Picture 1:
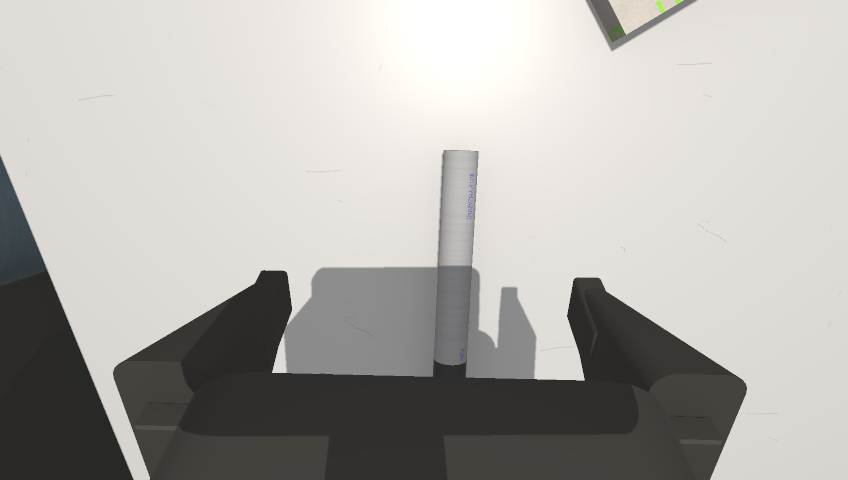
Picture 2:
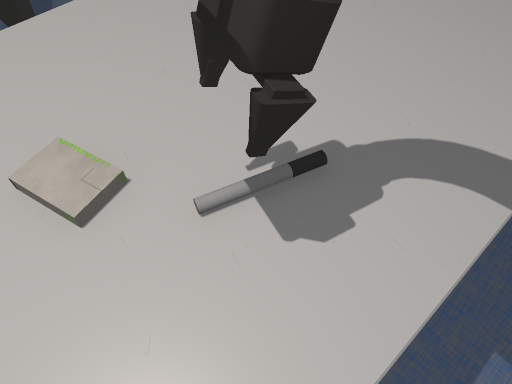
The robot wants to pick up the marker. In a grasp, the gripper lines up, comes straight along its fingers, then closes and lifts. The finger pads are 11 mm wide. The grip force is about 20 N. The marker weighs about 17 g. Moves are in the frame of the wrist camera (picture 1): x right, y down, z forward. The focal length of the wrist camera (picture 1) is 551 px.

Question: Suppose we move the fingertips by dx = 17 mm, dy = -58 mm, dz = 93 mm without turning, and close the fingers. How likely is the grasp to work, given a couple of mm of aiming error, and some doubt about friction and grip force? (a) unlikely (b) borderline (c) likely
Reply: b
